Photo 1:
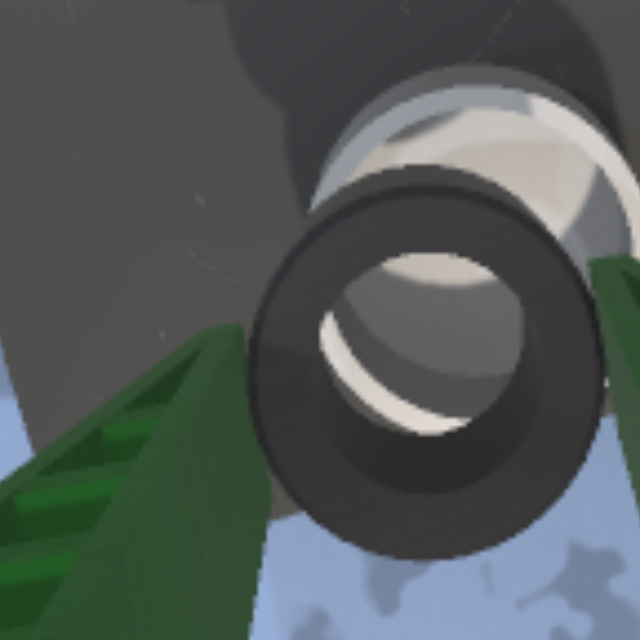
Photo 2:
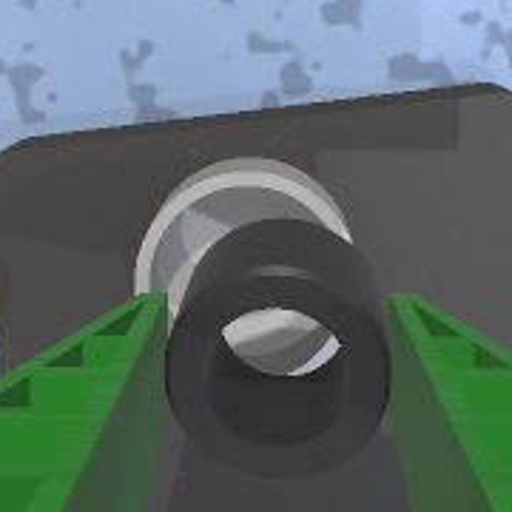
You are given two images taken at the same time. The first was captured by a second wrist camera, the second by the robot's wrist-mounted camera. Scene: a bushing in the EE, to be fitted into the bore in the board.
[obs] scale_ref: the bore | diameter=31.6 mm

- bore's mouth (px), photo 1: [479, 264]
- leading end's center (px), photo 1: [422, 327]
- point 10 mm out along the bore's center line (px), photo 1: [482, 296]
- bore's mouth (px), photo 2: [247, 284]
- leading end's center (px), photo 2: [283, 315]
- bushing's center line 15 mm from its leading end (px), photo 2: [277, 369]
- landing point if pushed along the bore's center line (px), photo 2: [283, 283]
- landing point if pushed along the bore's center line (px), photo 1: [423, 276]

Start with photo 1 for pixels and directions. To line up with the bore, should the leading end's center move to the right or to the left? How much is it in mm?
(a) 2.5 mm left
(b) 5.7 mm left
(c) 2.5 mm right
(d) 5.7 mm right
d

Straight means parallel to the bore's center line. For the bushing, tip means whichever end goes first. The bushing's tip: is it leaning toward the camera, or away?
away

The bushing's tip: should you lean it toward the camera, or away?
toward

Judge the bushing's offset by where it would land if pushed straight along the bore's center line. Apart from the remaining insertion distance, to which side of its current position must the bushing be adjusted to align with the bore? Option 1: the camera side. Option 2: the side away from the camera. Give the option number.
1

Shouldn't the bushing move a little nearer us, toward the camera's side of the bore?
Yes

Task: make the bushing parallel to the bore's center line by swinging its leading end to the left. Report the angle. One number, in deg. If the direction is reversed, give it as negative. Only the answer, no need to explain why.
-2

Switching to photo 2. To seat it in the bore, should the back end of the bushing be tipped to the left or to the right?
right

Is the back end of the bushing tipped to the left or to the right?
left
